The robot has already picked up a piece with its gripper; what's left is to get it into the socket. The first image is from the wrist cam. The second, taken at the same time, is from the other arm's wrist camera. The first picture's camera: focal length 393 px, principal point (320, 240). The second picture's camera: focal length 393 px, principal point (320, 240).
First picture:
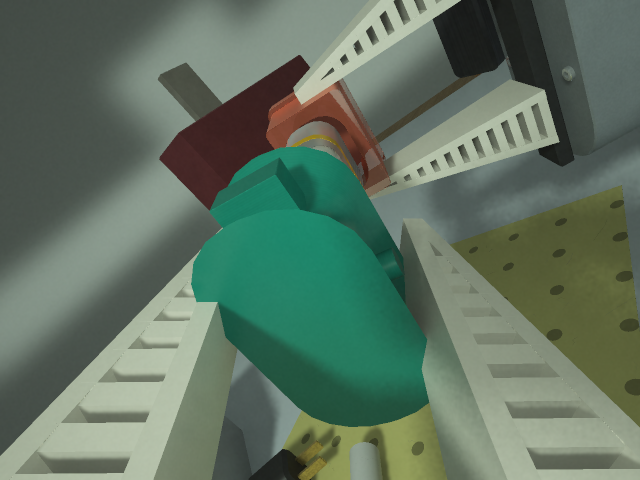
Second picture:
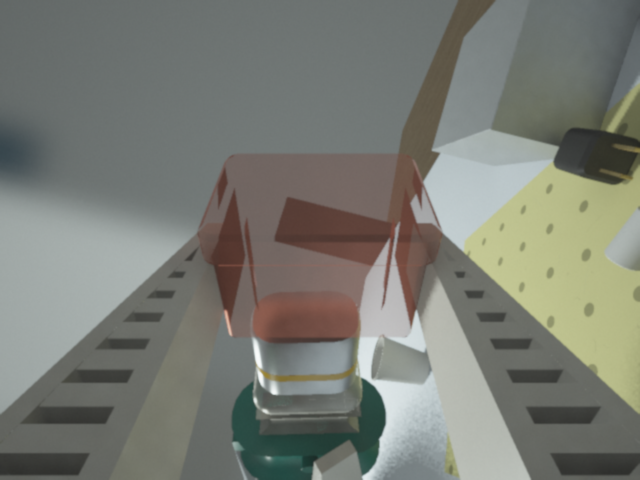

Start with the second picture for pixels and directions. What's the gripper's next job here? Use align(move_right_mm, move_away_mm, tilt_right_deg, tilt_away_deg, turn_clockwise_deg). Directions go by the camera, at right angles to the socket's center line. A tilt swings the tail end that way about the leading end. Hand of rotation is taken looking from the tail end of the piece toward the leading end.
align(3.9, -0.5, 0, -1, -2)

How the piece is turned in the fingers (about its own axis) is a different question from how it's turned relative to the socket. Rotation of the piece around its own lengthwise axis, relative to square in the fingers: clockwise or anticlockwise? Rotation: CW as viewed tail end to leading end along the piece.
anticlockwise
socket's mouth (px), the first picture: (330, 160)
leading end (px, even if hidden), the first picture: (325, 163)
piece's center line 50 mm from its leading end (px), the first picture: (326, 248)
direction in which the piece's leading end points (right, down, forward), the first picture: [0.00, -0.56, 0.83]
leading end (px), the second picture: (305, 315)
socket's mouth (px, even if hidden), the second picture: (319, 289)
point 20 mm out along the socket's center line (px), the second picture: (319, 338)
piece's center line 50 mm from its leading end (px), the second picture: (308, 405)
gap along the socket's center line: 11 mm
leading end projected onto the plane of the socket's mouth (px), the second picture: (304, 288)
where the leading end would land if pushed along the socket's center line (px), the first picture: (324, 152)
